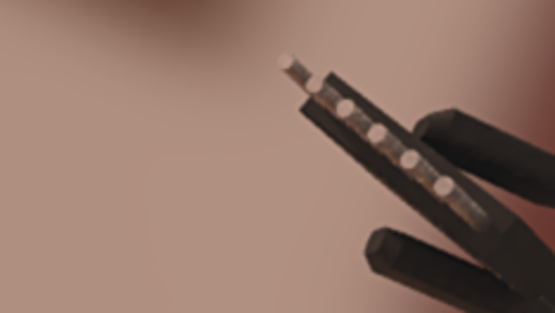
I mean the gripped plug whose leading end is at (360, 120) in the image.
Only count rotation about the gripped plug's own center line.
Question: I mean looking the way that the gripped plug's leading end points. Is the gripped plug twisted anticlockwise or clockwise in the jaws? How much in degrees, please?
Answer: 21° anticlockwise
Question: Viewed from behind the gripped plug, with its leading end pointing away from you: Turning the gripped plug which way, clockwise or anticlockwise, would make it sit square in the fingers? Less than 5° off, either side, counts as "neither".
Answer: Clockwise
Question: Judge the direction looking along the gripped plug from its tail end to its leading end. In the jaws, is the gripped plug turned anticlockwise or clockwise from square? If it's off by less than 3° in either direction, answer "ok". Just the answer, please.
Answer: Anticlockwise
